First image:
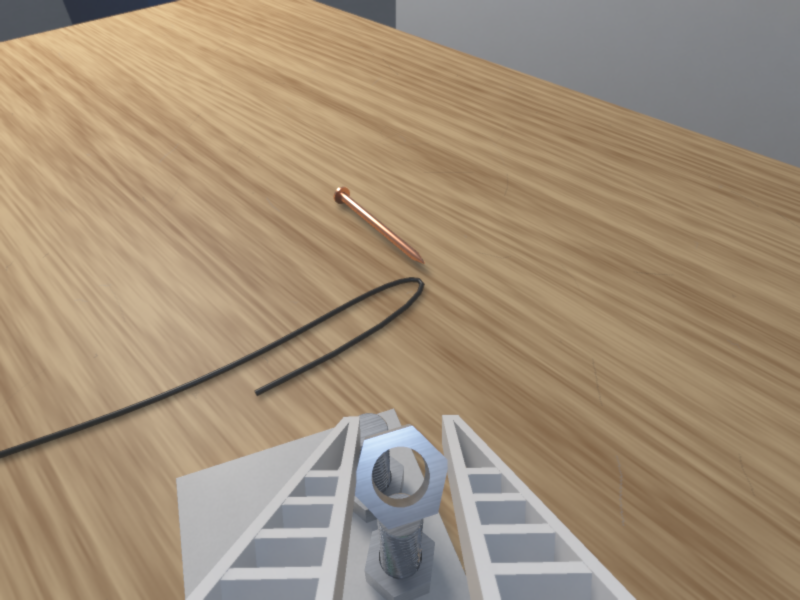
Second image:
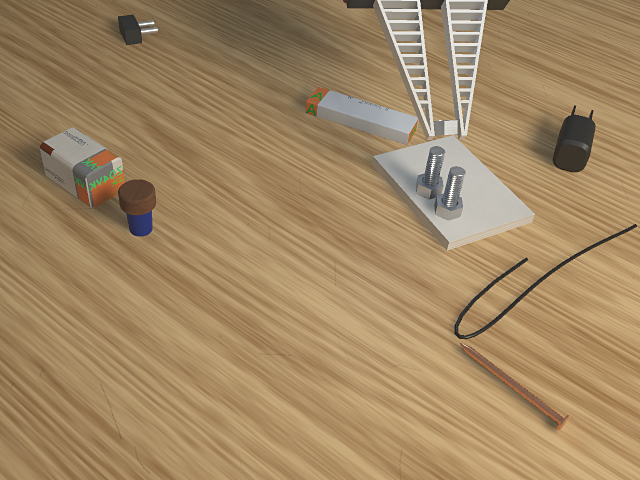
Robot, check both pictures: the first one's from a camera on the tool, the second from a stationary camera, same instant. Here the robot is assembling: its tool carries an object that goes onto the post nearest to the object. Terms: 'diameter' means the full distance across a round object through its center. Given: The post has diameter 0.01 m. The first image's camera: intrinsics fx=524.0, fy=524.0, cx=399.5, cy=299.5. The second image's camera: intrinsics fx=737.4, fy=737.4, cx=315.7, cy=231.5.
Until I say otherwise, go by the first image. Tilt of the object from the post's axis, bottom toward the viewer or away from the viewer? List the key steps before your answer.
Bottom at (398, 470)
10 mm back along its center line: (401, 477)
If it were straight, that would be at (398, 444)
The difference has a component of 28.8 px toward the viewer
At about 5.1 px/mm, that's 28.8 / 5.1 = 5.6 mm
Its rear end leans asin(5.6 / 10) = 34° that way, so its bottom points away from the viewer
Answer: Away

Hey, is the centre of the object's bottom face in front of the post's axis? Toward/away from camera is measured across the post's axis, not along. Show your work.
The first image: bottom at (398, 470), post at (400, 514)
The second image: bottom at (443, 134), post at (437, 150)
Let g be the gap along the axis, d the offset away from the first image's camera, and s the offset to the right in the first image
s ≈ -0.3 mm
In the first image it looks 8.0 mm out along the axis: 0.39 g + 0.92 d = 8.0
In the second image it looks 9.9 mm out along the axis: 0.82 g - 0.54 d - 0.21 s = 9.9
Solving: g = 13.9 mm, d = 2.8 mm
Answer: No

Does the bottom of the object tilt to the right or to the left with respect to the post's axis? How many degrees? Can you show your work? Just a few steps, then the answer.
Bottom at (398, 470)
10 mm back along its center line: (401, 477)
If it were straight, that would be at (398, 444)
The difference has a component of 2.7 px to the right
At about 5.52 px/mm, that's 2.7 / 5.52 = 0.5 mm
Its rear end leans asin(0.5 / 10) = 3° that way, so its bottom points to the left
Answer: 3° left

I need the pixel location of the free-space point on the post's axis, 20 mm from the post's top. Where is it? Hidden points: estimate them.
(400, 469)

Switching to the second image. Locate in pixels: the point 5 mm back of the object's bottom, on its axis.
(443, 126)

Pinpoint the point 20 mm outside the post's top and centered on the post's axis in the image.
(443, 123)

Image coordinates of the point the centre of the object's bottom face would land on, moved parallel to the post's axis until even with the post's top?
(439, 153)

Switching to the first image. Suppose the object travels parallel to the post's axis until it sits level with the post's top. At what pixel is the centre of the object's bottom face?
(398, 501)

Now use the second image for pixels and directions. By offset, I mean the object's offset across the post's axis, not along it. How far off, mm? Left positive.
-1.4 mm

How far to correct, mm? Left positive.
1.4 mm
